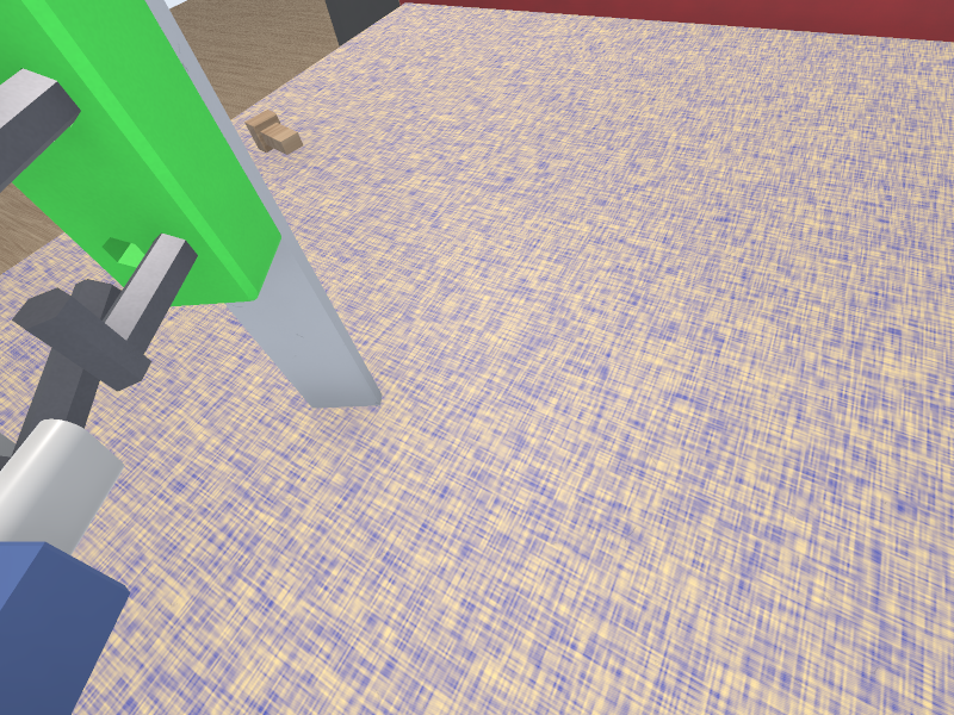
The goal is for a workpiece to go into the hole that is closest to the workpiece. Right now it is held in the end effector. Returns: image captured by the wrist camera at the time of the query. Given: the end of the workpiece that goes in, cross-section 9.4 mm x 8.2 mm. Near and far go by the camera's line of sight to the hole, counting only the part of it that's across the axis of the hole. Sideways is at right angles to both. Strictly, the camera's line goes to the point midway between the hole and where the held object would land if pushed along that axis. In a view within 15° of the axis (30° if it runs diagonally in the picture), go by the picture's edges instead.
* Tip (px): (102, 287)
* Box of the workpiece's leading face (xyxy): [80, 279, 124, 295]
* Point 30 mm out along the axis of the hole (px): (55, 356)
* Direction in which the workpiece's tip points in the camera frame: [0.05, -0.95, 0.32]
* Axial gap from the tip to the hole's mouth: 11.2 mm
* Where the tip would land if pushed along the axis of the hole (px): (126, 253)
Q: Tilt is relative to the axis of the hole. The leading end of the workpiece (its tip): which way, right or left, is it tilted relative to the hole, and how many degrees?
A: Left, 11°
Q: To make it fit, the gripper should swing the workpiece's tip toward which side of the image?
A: Right
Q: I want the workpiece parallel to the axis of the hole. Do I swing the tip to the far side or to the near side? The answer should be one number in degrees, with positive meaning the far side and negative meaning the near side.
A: 12
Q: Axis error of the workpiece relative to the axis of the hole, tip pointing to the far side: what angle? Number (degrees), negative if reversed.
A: -12
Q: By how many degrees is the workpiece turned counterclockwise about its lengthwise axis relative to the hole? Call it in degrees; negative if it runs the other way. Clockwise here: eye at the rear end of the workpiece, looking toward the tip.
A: -6
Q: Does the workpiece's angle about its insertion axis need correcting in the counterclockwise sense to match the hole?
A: Yes.
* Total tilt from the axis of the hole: 17 degrees
